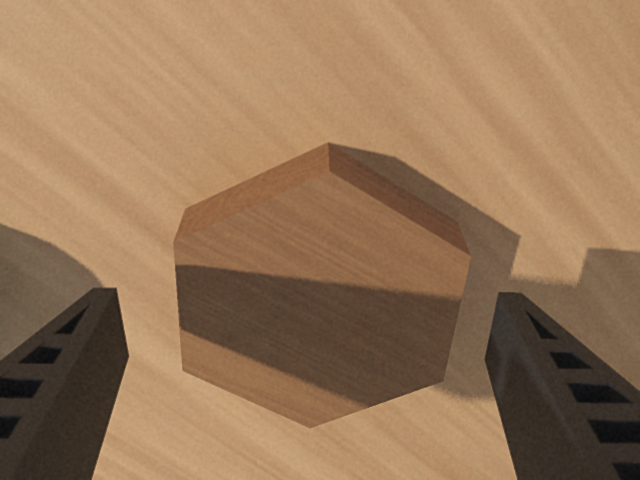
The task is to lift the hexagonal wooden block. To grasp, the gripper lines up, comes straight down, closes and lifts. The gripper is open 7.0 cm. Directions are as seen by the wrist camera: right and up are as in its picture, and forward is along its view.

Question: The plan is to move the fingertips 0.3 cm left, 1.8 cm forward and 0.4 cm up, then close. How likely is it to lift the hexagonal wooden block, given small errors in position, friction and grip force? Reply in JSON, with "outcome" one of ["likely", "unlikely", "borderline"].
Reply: {"outcome": "borderline"}

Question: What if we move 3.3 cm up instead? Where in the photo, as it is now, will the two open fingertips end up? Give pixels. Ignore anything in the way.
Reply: (123, 149) and (491, 154)

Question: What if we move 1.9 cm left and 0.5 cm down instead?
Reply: (25, 351) and (394, 354)
